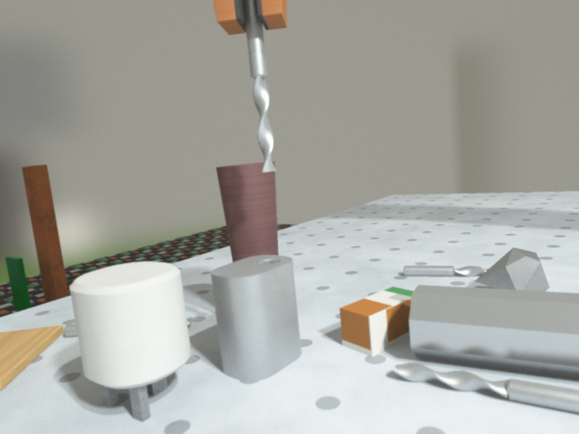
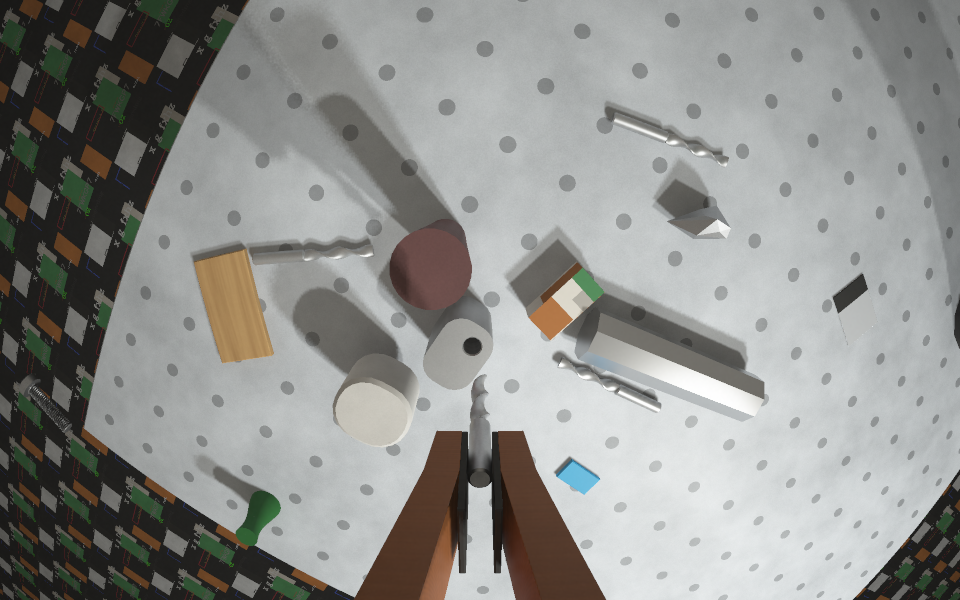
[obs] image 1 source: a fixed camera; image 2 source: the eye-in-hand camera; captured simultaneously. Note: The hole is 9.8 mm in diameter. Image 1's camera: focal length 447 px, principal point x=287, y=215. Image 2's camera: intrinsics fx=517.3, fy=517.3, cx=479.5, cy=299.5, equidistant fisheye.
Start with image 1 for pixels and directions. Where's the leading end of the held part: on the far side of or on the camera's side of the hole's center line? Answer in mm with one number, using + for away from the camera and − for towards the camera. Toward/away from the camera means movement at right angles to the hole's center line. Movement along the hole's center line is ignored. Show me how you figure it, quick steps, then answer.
Image 1: leading end at x=268, y=171, hole at x=269, y=261
Image 2: leading end at x=479, y=379, hole at x=472, y=346
Let g be the gap along the axis, d the offset away from image 1's camera, and s the offset to the right in image 1
s ≈ 4.1 mm
In image 1 it looks 43.2 mm out along the axis: 0.97 g + 0.23 d = 43.2
In image 2 it looks 15.2 mm out along the axis: 0.33 g - 0.92 d - 0.18 s = 15.2
Solving: g = 44.8 mm, d = -1.2 mm
Answer: -1.2
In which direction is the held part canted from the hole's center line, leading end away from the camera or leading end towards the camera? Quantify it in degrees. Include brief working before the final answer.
If it were straight, the held part would be seen about 88° from end-on
It's seen about 88° from end-on
Its back end leans 88 - 88 = 0°
Answer: 0°
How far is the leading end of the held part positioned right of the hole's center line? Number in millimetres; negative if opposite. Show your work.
Leading end at x=268, y=171, hole at x=269, y=261
Gap along the axis ≈ 44.7 mm
Pushed straight in, it lands at x=277, y=261
Its miss has a component of 8.3 px right
Scale that way ≈ 2.0 px/mm
Offset = 8.3 / 2.0 = 4.2 mm
Answer: 4.2
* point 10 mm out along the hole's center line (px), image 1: x=267, y=242
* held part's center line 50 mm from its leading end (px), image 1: x=258, y=65
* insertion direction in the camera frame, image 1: [0.10, 0.99, 0.14]
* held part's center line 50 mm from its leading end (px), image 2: x=479, y=432
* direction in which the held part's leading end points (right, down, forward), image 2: [0.00, -0.25, 0.97]
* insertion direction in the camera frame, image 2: [0.00, -0.25, 0.97]
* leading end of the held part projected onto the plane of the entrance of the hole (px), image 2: x=479, y=347
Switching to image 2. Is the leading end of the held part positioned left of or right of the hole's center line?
right
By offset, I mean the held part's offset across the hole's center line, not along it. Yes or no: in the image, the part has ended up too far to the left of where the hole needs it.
No
